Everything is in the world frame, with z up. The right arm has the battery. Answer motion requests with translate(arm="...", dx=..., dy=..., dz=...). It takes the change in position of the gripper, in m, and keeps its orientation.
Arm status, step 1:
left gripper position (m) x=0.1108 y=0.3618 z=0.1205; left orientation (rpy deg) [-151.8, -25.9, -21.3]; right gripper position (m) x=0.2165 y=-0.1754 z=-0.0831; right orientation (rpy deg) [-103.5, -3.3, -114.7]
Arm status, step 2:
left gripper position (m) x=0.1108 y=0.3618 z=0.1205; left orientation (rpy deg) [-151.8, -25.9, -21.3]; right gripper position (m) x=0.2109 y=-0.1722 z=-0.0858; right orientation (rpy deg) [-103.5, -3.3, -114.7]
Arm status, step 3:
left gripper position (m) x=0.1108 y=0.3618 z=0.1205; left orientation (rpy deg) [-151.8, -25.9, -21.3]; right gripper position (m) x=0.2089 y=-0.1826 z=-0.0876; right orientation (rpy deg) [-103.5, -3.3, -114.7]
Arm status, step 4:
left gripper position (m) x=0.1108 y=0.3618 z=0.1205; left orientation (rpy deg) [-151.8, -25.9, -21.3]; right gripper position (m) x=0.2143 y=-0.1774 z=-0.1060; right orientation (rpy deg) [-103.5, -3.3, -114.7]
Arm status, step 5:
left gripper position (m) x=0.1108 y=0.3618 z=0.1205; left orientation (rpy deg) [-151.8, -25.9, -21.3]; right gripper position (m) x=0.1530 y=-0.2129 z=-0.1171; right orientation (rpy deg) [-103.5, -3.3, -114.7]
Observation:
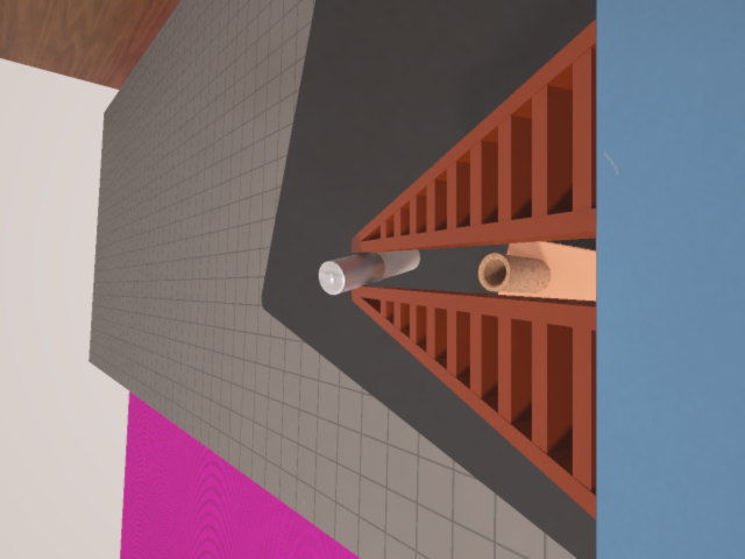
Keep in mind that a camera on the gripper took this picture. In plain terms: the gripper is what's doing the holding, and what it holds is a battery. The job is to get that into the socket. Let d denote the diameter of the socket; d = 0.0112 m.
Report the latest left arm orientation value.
[-151.8, -25.9, -21.3]

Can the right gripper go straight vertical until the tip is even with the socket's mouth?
translate(arm="right", dx=0.0000, dy=0.0000, dz=-0.0388)

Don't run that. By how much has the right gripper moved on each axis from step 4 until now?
x=-0.0613 y=-0.0355 z=-0.0111

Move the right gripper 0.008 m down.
translate(arm="right", dx=0.0000, dy=0.0000, dz=-0.0080)
